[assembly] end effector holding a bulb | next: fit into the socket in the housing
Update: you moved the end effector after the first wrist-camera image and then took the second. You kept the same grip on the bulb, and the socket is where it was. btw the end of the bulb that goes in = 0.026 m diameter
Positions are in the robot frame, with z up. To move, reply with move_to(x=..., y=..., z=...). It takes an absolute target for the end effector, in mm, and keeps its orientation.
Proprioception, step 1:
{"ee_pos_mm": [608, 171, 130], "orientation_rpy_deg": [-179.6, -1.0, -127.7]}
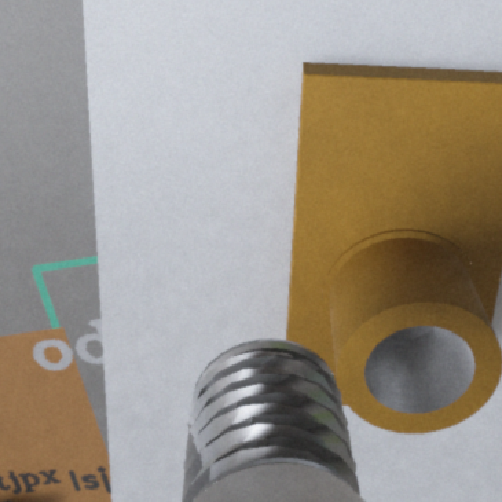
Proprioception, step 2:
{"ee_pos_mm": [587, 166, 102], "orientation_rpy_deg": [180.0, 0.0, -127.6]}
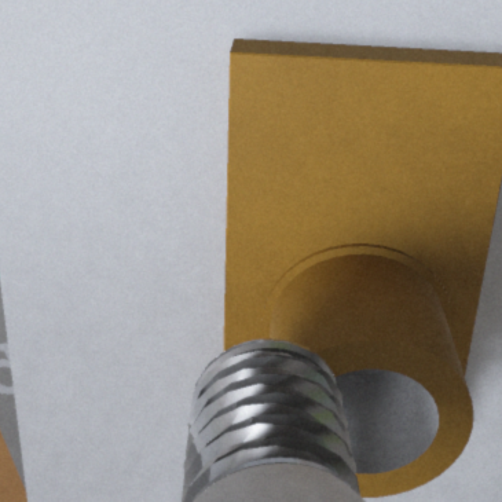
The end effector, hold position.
move_to(x=587, y=166, z=102)
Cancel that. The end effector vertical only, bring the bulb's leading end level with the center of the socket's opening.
move_to(x=587, y=166, z=93)
